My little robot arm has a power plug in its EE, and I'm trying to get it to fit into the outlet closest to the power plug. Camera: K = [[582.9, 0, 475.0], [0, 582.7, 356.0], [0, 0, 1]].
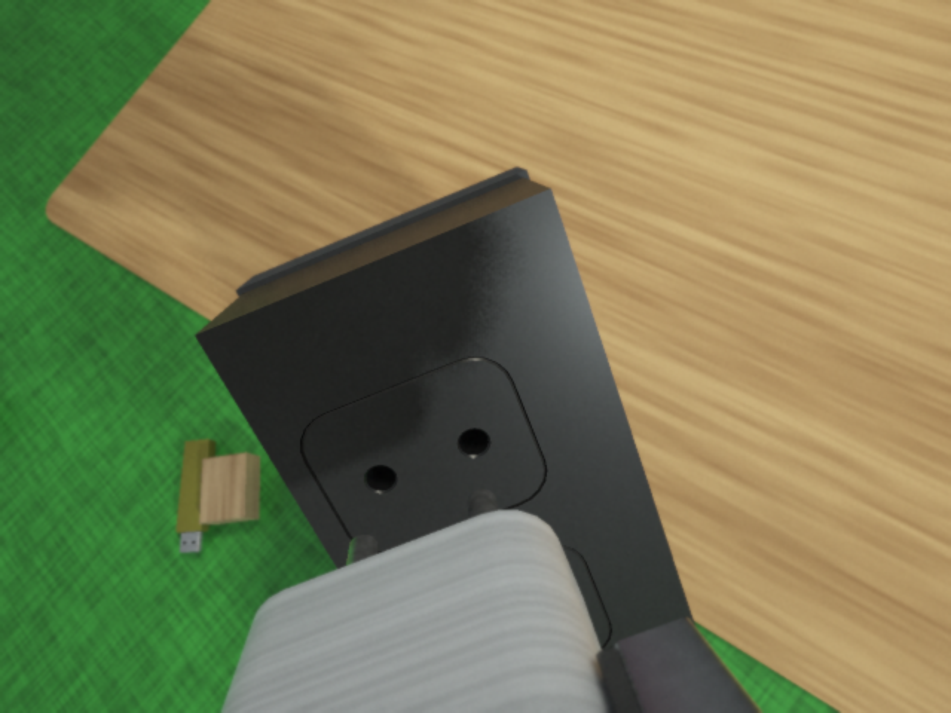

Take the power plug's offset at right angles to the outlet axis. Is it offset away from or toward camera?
Toward
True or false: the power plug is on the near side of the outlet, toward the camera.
True
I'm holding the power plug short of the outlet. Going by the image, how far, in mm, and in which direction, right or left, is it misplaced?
1 mm, left
